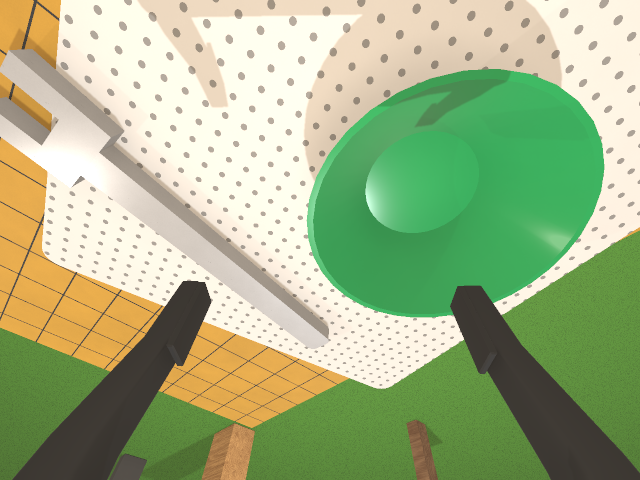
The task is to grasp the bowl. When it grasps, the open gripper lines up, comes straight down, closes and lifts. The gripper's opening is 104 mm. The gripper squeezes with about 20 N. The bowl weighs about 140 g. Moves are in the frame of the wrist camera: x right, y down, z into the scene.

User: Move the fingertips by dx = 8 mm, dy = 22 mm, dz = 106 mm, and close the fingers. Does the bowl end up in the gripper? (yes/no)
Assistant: no

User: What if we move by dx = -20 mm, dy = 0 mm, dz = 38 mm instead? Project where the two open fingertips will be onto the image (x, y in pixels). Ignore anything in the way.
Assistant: (199, 279) and (384, 282)

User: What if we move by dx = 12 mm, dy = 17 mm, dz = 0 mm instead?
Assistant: (237, 330) and (482, 335)
